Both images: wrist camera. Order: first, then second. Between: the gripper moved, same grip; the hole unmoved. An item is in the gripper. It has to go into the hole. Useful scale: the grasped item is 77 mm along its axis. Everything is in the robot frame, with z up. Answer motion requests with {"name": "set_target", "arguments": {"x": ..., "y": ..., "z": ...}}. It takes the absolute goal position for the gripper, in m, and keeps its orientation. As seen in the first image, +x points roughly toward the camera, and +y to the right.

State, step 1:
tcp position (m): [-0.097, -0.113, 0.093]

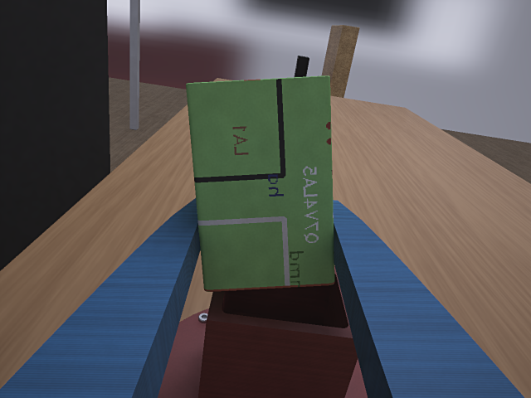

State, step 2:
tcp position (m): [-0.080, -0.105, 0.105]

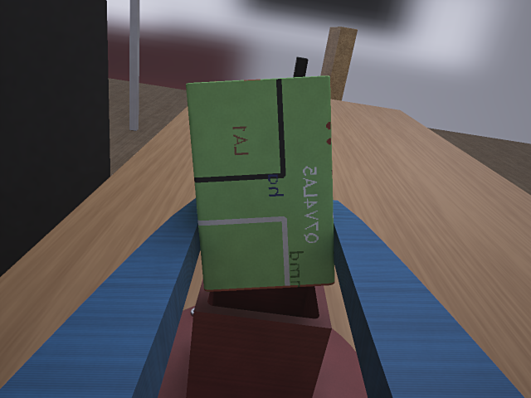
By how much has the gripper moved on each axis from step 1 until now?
[0.017, 0.008, 0.012]

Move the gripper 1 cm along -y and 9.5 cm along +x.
{"name": "set_target", "arguments": {"x": 0.015, "y": -0.115, "z": 0.105}}
